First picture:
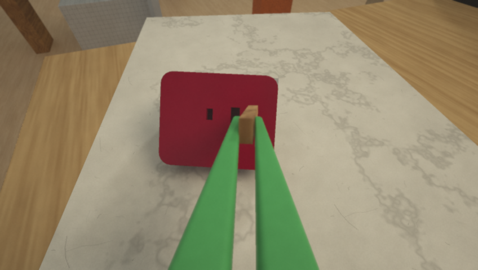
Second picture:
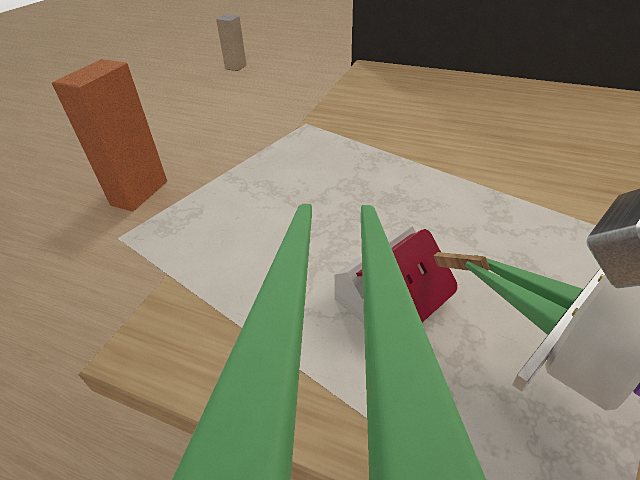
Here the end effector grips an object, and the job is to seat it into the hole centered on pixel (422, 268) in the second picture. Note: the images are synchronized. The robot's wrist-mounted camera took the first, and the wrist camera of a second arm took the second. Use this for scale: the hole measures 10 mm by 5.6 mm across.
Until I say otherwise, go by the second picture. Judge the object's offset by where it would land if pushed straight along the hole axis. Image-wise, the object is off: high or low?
High
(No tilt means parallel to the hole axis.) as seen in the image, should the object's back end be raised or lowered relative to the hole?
it should be raised.
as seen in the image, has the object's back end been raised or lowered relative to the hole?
it's been lowered.
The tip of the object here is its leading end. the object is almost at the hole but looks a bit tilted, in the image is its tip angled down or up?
its tip is angled up.
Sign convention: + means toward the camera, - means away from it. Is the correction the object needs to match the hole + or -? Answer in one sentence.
The correction is +.
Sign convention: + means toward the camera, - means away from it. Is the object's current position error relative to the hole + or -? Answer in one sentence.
The error is -.
